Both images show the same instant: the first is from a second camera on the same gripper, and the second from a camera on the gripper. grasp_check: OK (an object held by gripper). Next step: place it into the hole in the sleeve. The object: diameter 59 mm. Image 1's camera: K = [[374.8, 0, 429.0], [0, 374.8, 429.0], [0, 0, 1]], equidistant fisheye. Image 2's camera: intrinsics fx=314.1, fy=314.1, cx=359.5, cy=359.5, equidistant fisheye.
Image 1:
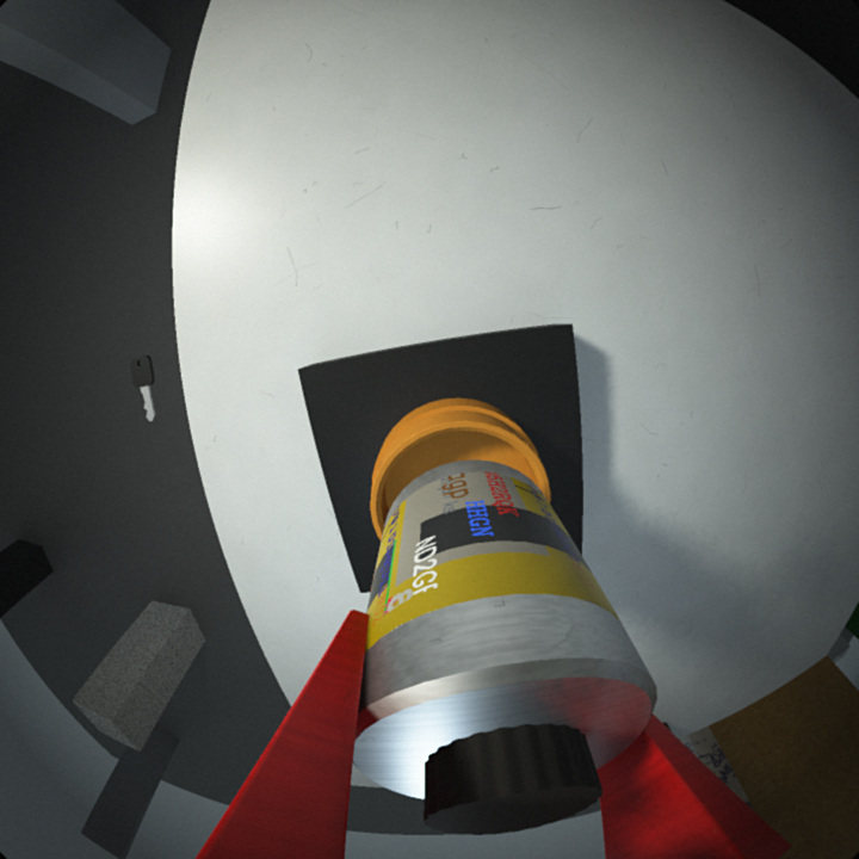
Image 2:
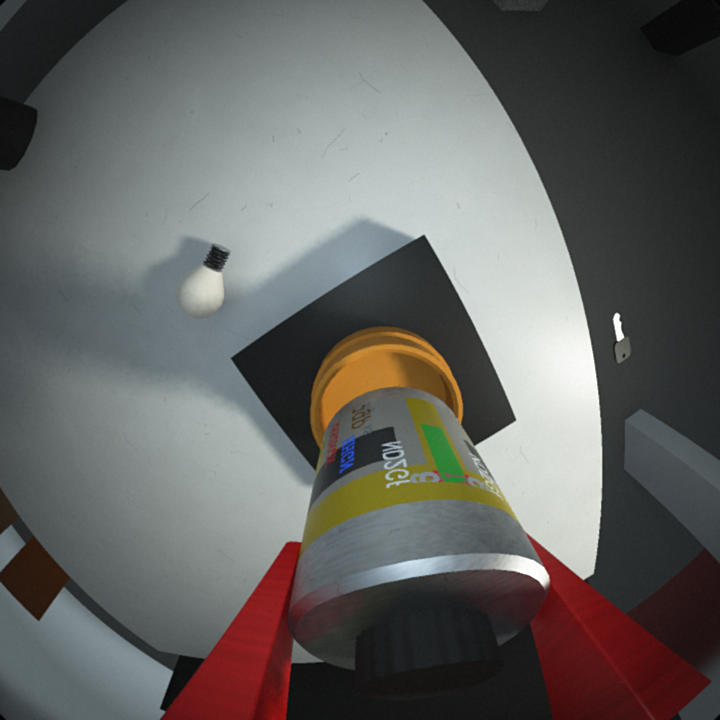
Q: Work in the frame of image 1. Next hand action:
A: It's lined up and straight, so push it straight in.
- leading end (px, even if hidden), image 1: (469, 536)
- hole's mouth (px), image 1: (462, 510)
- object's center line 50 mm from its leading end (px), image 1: (487, 643)
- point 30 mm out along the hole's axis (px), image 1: (469, 551)
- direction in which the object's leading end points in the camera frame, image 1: [0.00, -0.27, 0.96]
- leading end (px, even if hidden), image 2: (393, 450)
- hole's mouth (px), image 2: (387, 420)
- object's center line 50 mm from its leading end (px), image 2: (408, 540)
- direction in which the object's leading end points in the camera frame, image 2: [0.00, -0.27, 0.96]
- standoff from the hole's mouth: 24 mm
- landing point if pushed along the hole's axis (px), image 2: (388, 424)
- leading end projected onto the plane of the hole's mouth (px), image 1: (463, 505)
